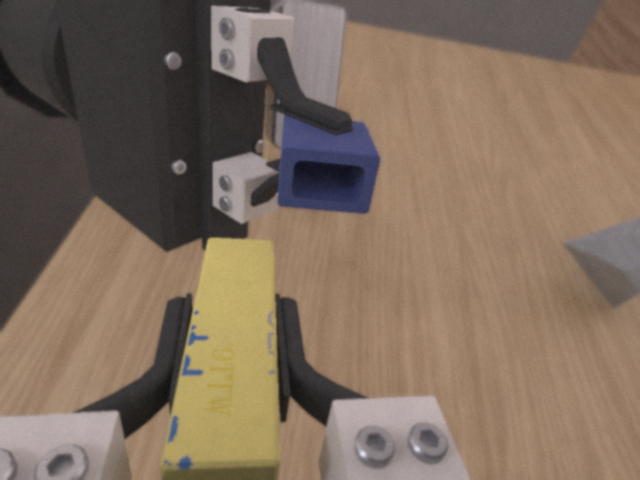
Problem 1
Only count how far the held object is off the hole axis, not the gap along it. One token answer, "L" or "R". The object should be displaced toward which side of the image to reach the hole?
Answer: R

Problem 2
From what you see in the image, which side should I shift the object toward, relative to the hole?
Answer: The right

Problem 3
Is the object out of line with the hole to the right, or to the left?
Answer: left

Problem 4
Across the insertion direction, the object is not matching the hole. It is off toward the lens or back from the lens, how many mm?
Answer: Back from the lens, 16 mm.

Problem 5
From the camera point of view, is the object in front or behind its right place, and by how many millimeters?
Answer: Behind, 16 mm

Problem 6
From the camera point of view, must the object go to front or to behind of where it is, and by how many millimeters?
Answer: To front, 16 mm

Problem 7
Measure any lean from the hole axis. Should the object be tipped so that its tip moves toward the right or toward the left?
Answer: Its tip should move toward the right.

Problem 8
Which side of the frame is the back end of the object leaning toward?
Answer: Right

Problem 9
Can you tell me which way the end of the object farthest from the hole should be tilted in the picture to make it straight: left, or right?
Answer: Left
